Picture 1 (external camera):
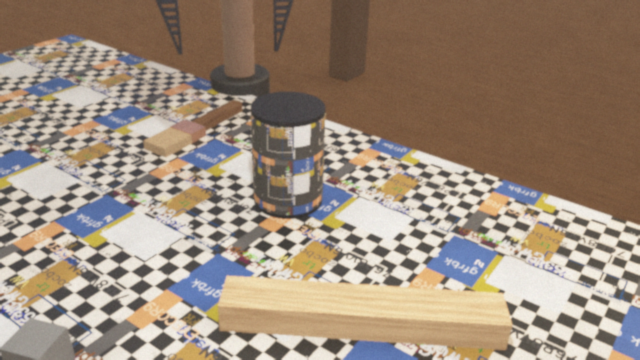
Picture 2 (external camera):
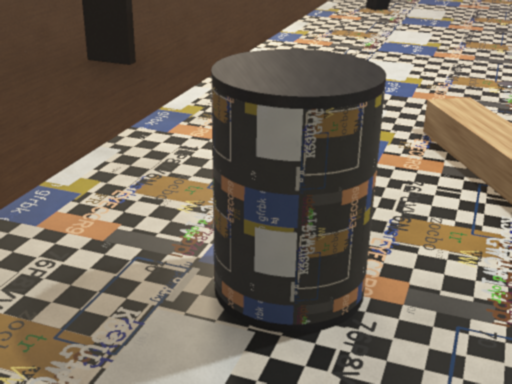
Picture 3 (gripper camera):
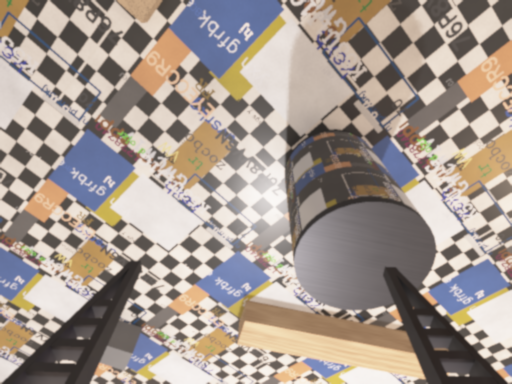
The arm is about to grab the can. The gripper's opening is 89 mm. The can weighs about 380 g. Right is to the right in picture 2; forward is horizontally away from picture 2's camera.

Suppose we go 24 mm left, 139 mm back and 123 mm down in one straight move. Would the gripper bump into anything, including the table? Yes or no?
No
